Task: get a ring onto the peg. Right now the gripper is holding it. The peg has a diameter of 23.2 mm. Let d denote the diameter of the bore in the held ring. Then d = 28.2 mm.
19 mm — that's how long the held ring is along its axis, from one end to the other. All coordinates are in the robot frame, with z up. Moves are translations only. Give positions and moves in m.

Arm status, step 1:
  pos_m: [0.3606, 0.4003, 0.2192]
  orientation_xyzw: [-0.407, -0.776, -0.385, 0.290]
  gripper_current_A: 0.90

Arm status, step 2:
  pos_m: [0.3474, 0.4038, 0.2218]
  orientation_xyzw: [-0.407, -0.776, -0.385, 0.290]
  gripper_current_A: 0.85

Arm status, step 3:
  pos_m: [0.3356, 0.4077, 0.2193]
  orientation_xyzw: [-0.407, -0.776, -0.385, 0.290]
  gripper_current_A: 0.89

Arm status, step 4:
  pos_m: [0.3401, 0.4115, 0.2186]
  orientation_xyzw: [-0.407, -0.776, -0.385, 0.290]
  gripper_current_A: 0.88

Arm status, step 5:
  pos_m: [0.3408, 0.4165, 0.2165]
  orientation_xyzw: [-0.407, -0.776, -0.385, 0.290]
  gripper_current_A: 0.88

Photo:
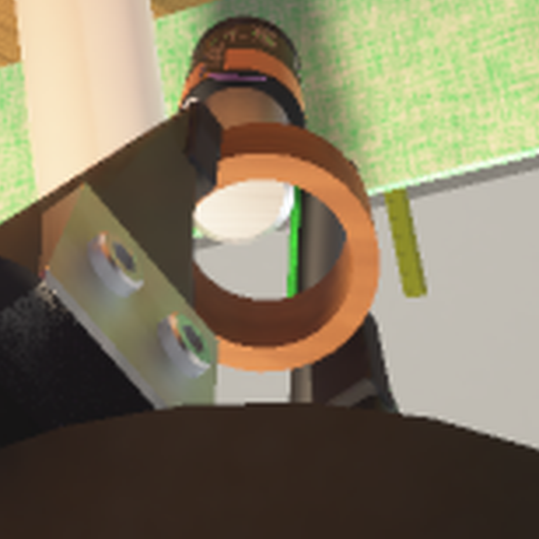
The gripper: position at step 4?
[0.3401, 0.4115, 0.2186]

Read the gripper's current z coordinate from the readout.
0.2165 m

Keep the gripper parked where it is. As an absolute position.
[0.3408, 0.4165, 0.2165]
